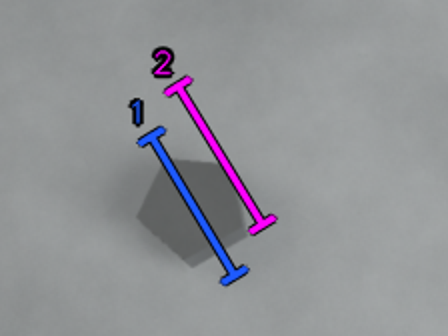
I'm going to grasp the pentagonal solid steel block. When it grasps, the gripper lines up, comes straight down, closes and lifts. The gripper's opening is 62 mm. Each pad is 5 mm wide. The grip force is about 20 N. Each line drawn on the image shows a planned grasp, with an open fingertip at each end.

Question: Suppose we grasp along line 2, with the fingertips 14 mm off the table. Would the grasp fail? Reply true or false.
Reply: true
